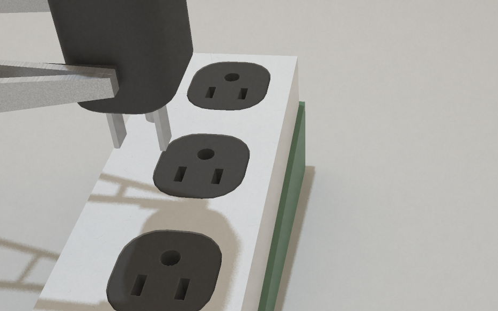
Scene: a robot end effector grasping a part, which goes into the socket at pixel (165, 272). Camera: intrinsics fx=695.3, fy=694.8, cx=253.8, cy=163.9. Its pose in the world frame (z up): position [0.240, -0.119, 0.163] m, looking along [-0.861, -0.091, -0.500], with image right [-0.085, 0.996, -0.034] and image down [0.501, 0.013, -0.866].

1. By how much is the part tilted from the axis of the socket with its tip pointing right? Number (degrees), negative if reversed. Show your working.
Tip at (148, 131)
30 mm back along its center line: (128, 35)
If it were straight, that would be at (128, 35)
The difference has a component of 0.2 px left
At about 4.1 px/mm, that's 0.2 / 4.1 = 0.0 mm
Its tail end leans asin(0.0 / 30) = 0° that way
Final answer: 0

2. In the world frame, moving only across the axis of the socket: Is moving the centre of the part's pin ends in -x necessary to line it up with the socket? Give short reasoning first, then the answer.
Move right ≈ -3.8 mm, along [-0.31, 0.95, 0.07]
Move away from the camera ≈ -18.5 mm, along [-0.93, -0.32, 0.17]
x: -3.8 × -0.31 + -18.5 × -0.93 = 18.4 mm
Final answer: no

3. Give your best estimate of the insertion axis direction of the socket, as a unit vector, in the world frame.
[-0.18, 0.02, -0.98]

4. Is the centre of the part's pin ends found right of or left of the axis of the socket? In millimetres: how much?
right, 3.8 mm

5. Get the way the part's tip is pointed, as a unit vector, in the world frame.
[-0.19, 0.02, -0.98]

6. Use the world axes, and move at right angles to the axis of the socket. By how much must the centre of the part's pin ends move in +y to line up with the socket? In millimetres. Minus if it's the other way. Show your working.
Move right ≈ -3.8 mm, along [-0.31, 0.95, 0.07]
Move away from the camera ≈ -18.5 mm, along [-0.93, -0.32, 0.17]
y: -3.8 × 0.95 + -18.5 × -0.32 = 2.3 mm
Final answer: 2.3

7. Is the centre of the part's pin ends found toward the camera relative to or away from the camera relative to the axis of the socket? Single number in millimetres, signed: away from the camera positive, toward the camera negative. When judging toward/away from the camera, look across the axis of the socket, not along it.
18.5

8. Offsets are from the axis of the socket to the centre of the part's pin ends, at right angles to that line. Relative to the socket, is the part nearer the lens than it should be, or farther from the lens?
Farther

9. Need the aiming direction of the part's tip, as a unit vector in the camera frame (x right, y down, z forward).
[0.07, 0.76, 0.65]

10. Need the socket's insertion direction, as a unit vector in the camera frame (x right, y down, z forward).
[0.07, 0.76, 0.65]

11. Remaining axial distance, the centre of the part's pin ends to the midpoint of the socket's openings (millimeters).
36.7 mm

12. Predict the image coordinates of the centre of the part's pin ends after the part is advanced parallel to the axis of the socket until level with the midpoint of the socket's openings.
(168, 225)
